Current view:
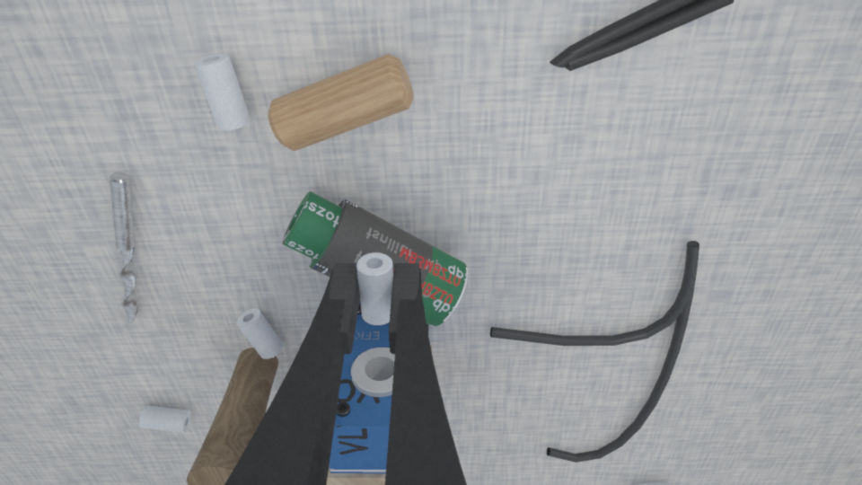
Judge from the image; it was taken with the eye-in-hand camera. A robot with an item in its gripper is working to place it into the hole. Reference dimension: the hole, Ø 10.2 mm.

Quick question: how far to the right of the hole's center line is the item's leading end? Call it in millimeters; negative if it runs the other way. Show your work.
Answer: Tip at (378, 313), hole at (380, 368)
Gap along the axis ≈ 28.4 mm
Pushed straight in, it lands at (382, 377)
Its miss has a component of 1.6 px to the right
Scale that way ≈ 3.1 px/mm
Offset = 1.6 / 3.1 = 0.5 mm
Answer: 0.5
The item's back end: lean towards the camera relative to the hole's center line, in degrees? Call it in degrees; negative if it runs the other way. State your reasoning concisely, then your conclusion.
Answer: Tip at (378, 313)
10 mm back along its center line: (376, 287)
If it were straight, that would be at (377, 287)
The difference has a component of 0.3 px nearer to the camera
At about 2.37 px/mm, that's 0.3 / 2.37 = 0.1 mm
Its back end leans asin(0.1 / 10) = 1° that way, so its tip points further from the camera
Answer: 1
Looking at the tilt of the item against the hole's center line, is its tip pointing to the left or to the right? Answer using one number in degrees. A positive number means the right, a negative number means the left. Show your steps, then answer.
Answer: Tip at (378, 313)
10 mm back along its center line: (376, 287)
If it were straight, that would be at (377, 287)
The difference has a component of 0.6 px to the left
At about 3.59 px/mm, that's 0.6 / 3.59 = 0.2 mm
Its back end leans asin(0.2 / 10) = 1° that way, so its tip points to the right
Answer: 1
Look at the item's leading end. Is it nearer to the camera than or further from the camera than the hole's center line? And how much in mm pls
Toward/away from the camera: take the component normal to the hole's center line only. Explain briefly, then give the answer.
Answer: Tip at (378, 313), hole at (380, 368)
Gap along the axis ≈ 28.4 mm
Pushed straight in, it lands at (382, 377)
Its miss has a component of 8.8 px nearer to the camera
Scale that way ≈ 2.42 px/mm
Offset = 8.8 / 2.42 = 3.6 mm
Answer: 3.6 mm nearer
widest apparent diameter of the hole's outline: 31 px
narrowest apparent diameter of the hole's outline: 24 px
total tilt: 1°
